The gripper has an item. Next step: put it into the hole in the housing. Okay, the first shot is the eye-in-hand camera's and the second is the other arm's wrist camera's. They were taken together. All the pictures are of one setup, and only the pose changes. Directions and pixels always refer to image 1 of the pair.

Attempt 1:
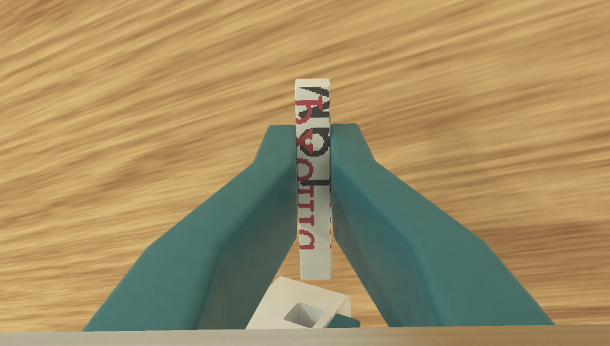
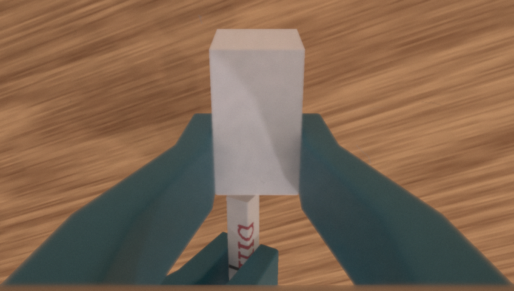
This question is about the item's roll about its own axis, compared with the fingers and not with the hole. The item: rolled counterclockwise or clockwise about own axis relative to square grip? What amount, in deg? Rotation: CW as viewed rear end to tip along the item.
0°
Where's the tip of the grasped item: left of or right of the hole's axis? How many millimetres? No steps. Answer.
Right, 4 mm
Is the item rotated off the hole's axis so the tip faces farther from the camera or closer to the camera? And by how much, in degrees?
0°
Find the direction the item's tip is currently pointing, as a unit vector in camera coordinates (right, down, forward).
[0.02, 0.92, 0.39]

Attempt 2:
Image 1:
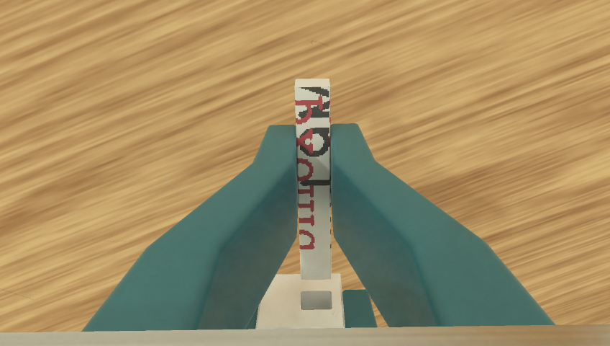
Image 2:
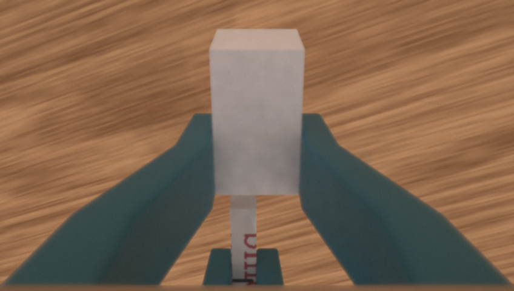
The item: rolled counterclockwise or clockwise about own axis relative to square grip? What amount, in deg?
0°
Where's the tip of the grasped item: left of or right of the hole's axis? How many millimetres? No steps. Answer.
0 mm
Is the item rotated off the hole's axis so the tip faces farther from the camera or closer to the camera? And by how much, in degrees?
0°
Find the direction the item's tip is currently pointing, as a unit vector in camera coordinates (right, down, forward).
[0.02, 0.92, 0.39]

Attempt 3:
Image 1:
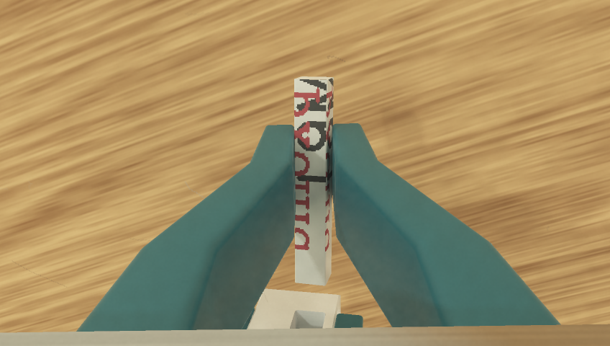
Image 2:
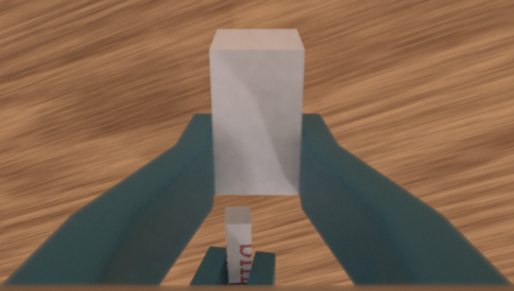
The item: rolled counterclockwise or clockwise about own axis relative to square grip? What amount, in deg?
Clockwise, 13°
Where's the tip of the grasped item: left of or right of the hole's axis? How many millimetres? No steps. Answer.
Right, 2 mm
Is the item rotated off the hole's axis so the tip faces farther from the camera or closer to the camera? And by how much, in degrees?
Closer, 9°
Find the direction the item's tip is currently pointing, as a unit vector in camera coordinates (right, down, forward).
[0.00, 0.97, 0.25]

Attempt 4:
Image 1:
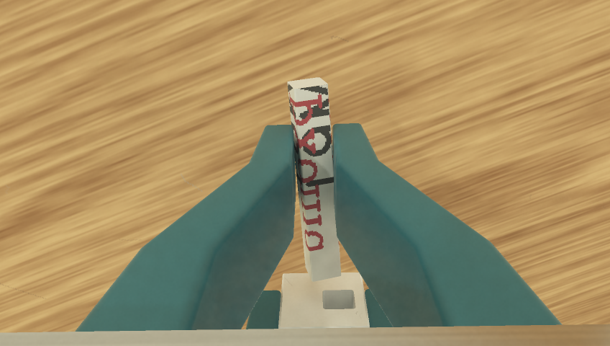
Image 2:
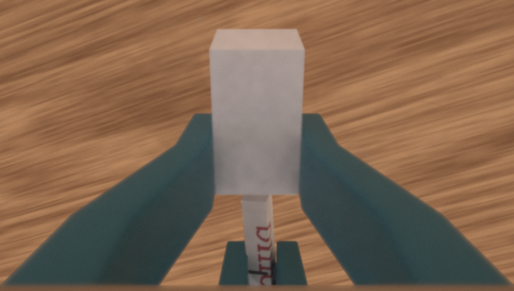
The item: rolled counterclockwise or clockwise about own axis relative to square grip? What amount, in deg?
Counterclockwise, 14°
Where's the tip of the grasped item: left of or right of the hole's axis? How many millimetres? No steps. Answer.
Left, 5 mm
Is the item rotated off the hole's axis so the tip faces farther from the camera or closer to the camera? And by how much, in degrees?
0°
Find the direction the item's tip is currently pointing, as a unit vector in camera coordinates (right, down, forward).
[0.09, 0.92, 0.38]

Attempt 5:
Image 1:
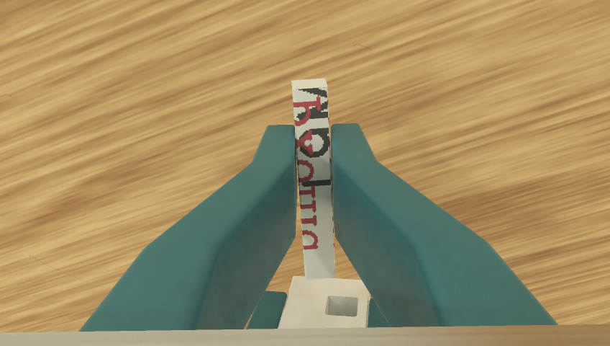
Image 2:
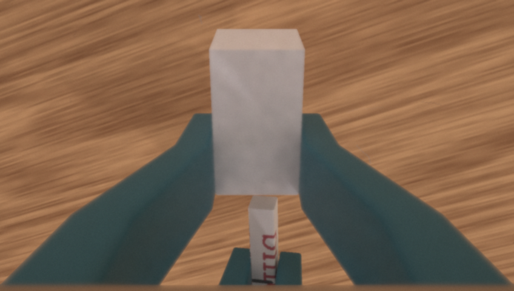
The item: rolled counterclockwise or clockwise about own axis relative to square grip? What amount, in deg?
Counterclockwise, 3°
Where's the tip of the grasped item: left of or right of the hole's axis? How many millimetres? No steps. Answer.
Left, 7 mm
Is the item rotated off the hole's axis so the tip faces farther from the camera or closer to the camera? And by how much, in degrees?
Farther, 1°
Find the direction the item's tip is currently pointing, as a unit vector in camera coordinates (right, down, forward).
[0.06, 0.91, 0.41]
